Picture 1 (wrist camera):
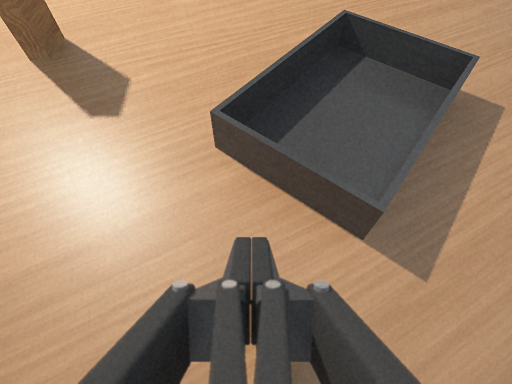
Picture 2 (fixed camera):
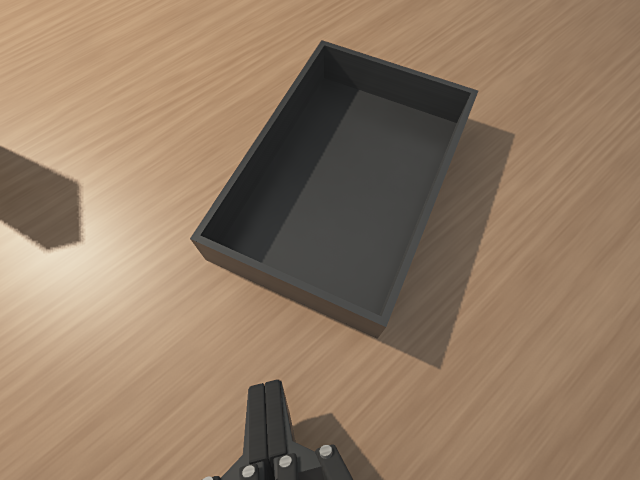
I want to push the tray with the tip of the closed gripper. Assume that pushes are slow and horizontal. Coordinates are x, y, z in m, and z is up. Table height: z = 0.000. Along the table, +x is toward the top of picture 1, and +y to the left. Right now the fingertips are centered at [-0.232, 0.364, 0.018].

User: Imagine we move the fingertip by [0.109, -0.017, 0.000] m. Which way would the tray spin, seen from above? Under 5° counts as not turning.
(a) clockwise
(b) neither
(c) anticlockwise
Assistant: a
